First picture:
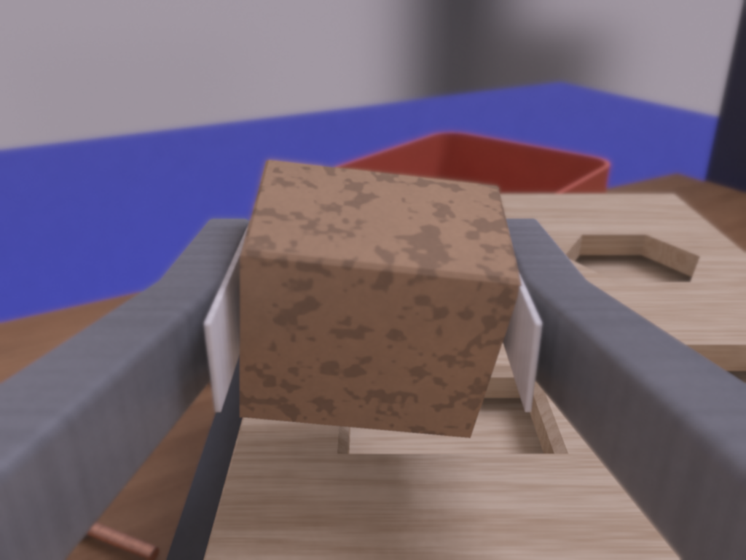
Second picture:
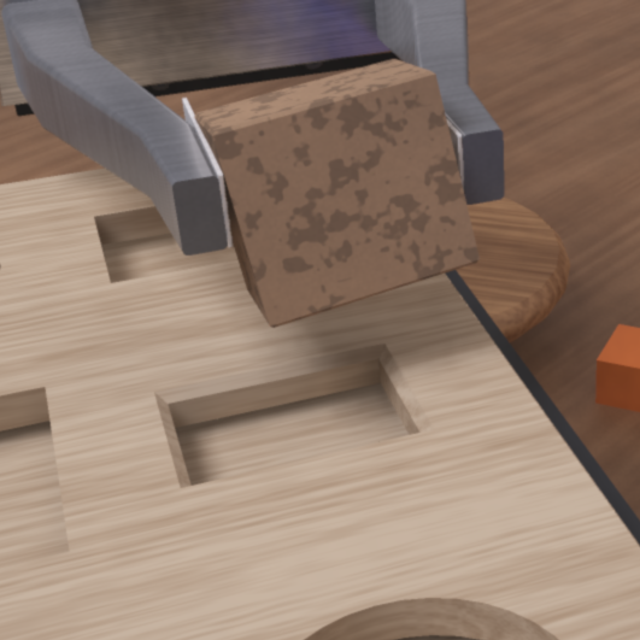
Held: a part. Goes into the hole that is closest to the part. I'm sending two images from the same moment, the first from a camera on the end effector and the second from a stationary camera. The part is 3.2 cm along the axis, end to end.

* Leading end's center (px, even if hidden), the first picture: (358, 373)
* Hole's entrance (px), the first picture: (445, 405)
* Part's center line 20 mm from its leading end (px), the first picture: (372, 282)
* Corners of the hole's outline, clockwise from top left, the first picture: (351, 370), (528, 370), (556, 447), (347, 447)
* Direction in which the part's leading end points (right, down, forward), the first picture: [-0.12, 0.77, 0.63]
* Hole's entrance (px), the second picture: (290, 410)
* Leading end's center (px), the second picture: (361, 278)
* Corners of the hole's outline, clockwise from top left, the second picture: (166, 394), (378, 350), (420, 425), (190, 478)
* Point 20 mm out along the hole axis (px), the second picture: (277, 304)
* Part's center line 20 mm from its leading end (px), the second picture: (330, 165)
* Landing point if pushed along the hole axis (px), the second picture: (367, 353)
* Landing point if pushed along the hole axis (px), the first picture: (359, 445)
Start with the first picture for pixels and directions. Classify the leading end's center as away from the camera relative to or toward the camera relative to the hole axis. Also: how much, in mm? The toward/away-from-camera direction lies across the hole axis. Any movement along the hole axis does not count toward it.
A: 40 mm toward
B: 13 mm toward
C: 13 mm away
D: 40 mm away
B
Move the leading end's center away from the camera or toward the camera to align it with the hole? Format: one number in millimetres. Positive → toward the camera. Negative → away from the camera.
-13
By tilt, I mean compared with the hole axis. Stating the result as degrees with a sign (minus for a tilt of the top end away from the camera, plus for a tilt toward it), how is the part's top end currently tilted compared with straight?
+13.2°
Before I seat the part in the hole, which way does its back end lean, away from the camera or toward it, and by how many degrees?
Toward the camera, by 13.2 degrees.
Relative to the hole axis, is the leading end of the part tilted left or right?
Left
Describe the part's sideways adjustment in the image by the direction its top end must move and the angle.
Left, 7.8°
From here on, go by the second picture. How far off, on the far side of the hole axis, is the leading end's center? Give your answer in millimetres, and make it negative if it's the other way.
15
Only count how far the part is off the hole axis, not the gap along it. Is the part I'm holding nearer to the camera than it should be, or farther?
It's farther than it should be.
